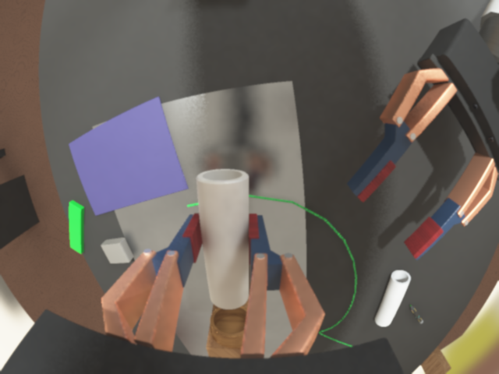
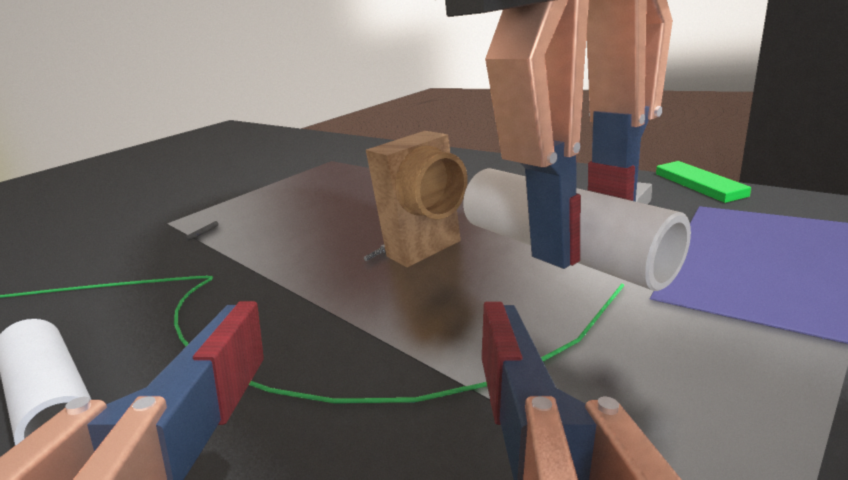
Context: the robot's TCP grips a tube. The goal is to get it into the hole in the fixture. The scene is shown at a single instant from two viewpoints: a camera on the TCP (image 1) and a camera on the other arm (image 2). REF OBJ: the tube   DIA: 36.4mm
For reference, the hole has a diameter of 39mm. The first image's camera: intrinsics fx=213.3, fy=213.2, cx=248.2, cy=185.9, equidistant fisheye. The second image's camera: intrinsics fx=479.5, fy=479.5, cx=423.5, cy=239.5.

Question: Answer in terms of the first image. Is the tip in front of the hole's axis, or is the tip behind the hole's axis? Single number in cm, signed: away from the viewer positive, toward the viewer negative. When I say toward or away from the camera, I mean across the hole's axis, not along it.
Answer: -0.10

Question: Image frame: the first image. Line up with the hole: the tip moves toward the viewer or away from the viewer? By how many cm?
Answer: Away, 0.10 cm

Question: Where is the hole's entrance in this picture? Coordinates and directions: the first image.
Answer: (231, 319)

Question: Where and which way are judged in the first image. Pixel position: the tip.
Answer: (229, 295)

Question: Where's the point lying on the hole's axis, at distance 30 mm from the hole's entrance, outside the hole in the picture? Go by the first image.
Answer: (230, 301)

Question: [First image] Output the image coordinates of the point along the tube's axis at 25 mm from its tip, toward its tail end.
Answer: (227, 276)

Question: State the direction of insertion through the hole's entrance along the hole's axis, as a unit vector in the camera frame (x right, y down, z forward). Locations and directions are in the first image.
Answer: [0.00, 0.95, 0.31]

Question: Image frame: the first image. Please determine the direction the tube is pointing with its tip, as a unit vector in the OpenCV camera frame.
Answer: [0.00, 0.95, 0.31]

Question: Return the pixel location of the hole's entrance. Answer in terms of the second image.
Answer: (442, 186)

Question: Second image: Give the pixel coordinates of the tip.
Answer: (485, 197)

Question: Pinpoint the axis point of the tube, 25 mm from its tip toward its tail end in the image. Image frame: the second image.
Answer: (515, 206)

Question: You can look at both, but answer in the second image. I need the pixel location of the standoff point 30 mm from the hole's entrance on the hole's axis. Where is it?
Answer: (472, 195)

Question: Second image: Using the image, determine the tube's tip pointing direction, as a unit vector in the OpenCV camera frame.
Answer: [-0.61, -0.27, 0.75]

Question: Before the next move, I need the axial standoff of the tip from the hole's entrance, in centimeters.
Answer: 4.16 cm

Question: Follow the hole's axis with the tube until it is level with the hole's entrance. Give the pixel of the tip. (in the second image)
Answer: (442, 185)

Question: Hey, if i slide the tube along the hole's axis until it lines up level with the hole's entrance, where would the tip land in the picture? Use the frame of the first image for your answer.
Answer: (231, 320)
